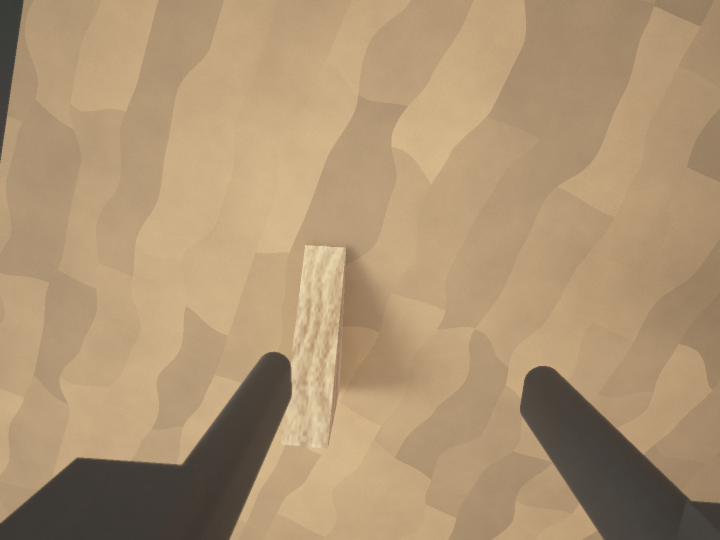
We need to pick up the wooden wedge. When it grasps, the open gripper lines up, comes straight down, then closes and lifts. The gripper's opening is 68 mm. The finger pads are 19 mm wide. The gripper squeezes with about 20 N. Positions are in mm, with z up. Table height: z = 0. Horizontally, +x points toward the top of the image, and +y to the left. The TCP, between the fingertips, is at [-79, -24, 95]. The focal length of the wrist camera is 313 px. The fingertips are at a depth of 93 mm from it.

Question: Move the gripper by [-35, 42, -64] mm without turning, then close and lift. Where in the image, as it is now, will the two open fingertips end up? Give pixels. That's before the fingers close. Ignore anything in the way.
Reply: [249, 367] and [376, 374]

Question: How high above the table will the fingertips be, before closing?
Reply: 31 mm

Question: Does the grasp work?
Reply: Yes.

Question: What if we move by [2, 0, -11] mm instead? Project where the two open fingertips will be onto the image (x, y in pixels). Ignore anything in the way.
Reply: [300, 356] and [506, 367]

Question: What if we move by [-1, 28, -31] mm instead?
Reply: [245, 337] and [414, 345]

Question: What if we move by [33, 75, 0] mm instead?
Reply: [35, 270] and [263, 280]

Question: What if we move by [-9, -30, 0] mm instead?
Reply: [391, 409] and [623, 423]
